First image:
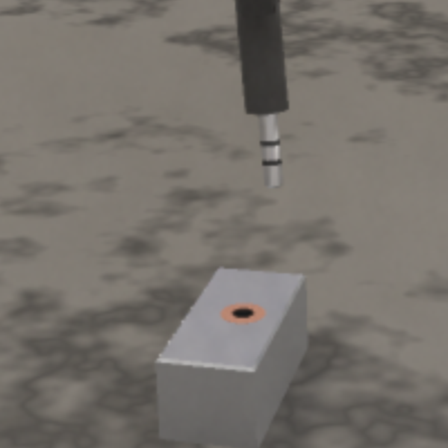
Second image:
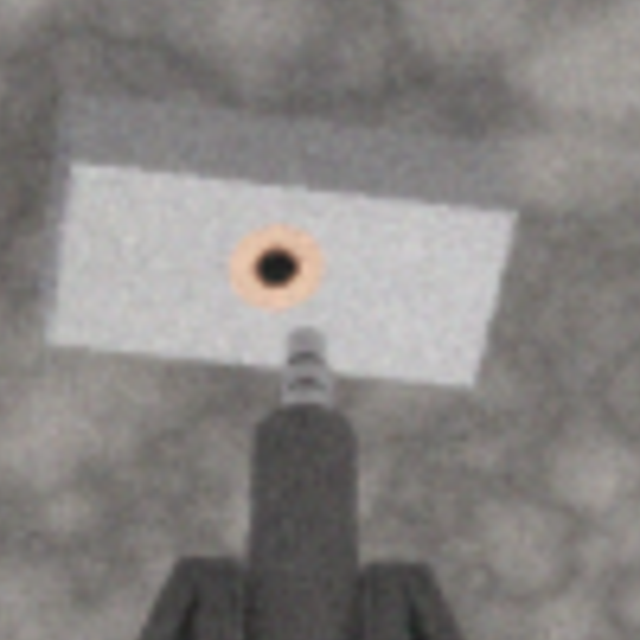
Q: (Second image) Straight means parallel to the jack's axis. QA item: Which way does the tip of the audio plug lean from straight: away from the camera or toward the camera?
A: The tip leans 2° toward the camera.
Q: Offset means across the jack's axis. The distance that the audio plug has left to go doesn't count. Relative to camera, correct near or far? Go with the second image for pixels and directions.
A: Far
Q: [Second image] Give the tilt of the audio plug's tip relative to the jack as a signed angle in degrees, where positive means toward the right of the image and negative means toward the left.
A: +8°
